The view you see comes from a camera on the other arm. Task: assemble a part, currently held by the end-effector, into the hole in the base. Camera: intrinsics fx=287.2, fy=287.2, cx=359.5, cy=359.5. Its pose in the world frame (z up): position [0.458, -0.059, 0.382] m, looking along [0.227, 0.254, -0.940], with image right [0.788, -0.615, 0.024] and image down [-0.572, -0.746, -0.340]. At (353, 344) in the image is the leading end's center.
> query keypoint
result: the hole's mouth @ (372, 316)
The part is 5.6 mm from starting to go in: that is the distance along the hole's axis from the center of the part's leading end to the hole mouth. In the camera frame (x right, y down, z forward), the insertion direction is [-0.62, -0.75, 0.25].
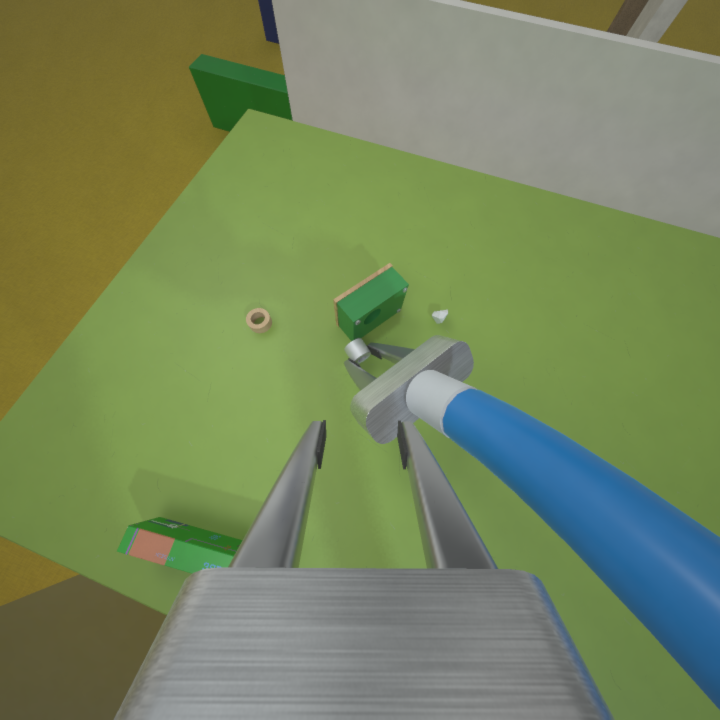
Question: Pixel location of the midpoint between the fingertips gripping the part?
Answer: (359, 355)
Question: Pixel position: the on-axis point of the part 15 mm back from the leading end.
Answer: (359, 354)
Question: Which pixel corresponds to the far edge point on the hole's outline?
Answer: (374, 319)
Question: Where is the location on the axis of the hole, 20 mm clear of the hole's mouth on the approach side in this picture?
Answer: (383, 329)
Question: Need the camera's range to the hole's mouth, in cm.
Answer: 34.0 cm
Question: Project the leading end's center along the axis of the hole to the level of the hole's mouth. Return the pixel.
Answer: (350, 341)
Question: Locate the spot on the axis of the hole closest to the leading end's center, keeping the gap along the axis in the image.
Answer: (375, 320)
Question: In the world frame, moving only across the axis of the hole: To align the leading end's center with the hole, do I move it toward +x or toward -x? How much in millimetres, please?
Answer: 32.7 mm +x
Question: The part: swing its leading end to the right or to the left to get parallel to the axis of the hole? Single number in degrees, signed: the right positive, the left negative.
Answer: -5.6
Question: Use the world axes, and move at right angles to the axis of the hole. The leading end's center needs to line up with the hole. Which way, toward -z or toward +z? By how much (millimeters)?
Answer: Unclear from this view: somewhere between 20.0 mm +z and 31.0 mm +z. A closer look or another angle would help.
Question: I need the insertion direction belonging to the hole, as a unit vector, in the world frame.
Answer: [0.00, 1.00, 0.00]
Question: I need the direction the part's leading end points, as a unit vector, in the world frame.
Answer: [0.10, 0.99, 0.00]
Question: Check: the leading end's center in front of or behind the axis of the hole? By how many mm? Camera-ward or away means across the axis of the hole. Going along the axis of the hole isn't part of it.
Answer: Hard to tell from this view: somewhere between 8.0 mm behind and 22.0 mm behind. A closer look or another angle would help.
